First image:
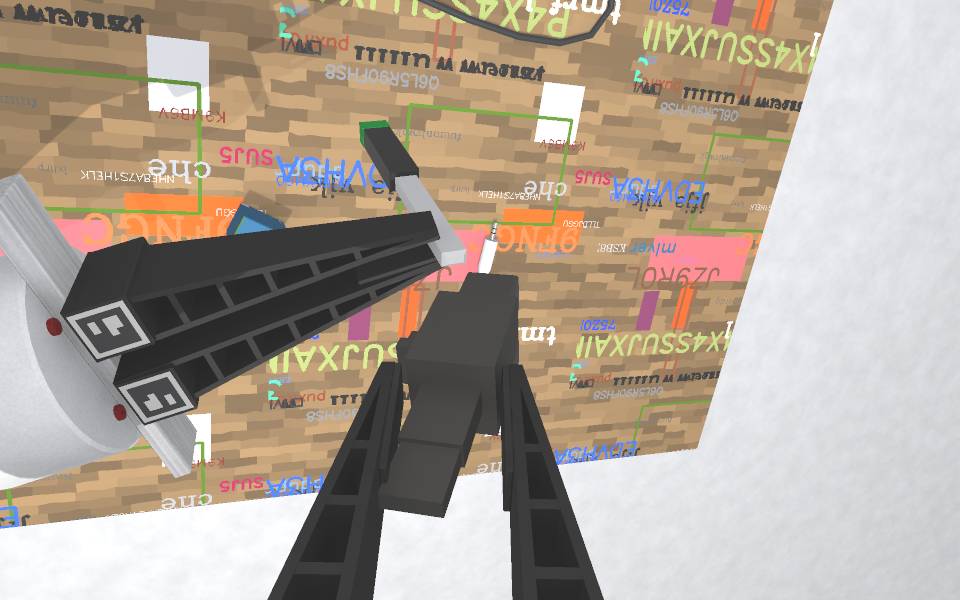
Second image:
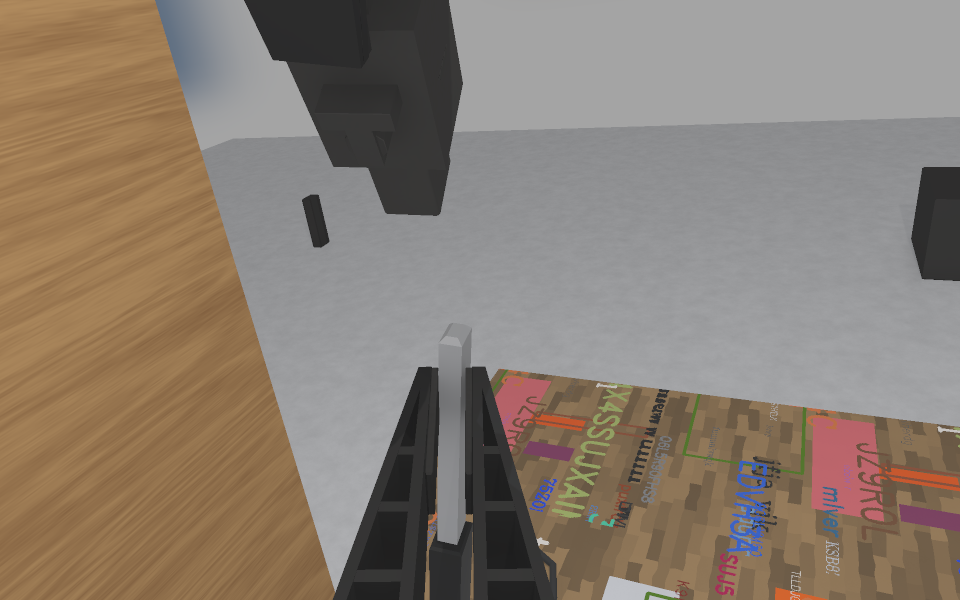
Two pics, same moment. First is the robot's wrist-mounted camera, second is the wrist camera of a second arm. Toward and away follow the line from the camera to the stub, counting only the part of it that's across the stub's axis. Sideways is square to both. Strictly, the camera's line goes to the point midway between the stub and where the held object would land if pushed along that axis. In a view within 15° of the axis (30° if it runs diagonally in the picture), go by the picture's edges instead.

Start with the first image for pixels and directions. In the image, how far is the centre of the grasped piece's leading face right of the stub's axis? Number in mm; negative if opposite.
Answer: 4.2

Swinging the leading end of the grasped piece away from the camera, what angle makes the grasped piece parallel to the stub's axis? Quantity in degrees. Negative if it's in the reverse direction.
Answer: -18

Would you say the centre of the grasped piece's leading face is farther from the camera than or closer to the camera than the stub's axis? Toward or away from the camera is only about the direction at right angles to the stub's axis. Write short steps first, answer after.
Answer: The first image: leading end at [493, 290], stub at [455, 260]
The second image: leading end at [418, 186], stub at [455, 330]
Let g be the gap along the axis, d the offset away from the first image's camera, and s the offset to the right in the first image
s ≈ 4.2 mm
In the first image it looks 11.7 mm out along the axis: 0.59 g + 0.81 d - 0.01 s = 11.7
In the second image it looks 25.9 mm out along the axis: 0.85 g + 0.13 d + 0.5 s = 25.9
Solving: g = 29.0 mm, d = -6.6 mm
So: closer

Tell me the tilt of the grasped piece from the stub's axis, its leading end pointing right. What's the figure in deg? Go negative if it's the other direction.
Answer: 28

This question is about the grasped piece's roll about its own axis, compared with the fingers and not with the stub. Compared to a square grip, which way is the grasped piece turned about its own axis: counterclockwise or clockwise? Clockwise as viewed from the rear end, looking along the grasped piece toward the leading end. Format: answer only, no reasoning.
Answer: counterclockwise
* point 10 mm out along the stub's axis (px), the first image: [466, 277]
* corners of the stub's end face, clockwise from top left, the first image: [446, 257], [464, 255], [463, 262], [446, 264]
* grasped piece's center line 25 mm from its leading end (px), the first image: [471, 348]
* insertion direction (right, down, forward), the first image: [-0.34, -0.54, 0.77]
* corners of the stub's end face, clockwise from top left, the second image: [453, 322], [464, 324], [457, 337], [446, 335]
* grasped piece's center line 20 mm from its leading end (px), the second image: [394, 105]
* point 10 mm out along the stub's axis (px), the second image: [456, 285]
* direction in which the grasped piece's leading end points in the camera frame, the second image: [0.12, 0.49, 0.86]
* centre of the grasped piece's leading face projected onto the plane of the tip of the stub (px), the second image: [419, 323]
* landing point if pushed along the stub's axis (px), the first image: [457, 237]

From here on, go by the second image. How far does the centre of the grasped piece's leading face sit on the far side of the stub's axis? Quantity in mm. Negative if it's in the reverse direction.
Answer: 2.7

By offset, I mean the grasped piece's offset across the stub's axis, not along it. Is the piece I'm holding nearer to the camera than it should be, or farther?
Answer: It's farther than it should be.
